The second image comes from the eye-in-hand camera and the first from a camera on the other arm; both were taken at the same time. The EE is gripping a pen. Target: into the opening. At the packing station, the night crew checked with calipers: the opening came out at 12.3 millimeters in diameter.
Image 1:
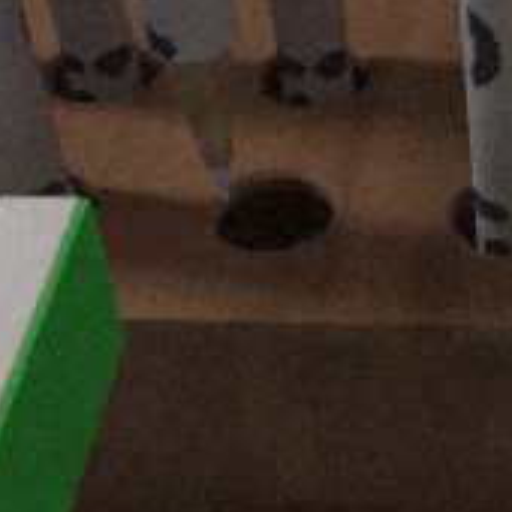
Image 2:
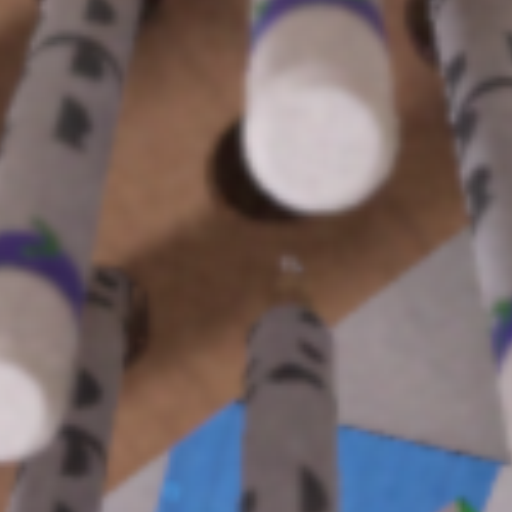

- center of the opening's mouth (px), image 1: (273, 208)
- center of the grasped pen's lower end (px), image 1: (225, 200)
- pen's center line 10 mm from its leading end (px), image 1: (208, 116)
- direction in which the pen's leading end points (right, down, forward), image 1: [0.02, 0.78, 0.63]
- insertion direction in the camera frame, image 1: [0.02, 0.78, 0.63]
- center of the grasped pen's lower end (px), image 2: (289, 258)
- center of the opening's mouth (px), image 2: (272, 173)
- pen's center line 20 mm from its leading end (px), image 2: (289, 353)
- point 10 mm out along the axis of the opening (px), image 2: (271, 214)
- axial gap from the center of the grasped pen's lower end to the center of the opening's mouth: 5.9 mm
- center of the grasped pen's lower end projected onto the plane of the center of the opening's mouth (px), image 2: (289, 233)
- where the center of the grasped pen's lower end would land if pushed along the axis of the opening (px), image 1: (235, 245)
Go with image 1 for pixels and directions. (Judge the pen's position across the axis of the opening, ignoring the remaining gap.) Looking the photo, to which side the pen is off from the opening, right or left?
Left
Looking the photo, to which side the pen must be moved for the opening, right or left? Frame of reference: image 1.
Right
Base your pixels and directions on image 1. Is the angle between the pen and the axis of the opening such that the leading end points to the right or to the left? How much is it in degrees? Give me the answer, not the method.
0°
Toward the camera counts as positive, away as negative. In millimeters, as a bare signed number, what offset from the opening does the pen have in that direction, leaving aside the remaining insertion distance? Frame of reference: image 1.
4.8
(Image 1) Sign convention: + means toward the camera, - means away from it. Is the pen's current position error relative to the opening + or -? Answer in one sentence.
The error is +.
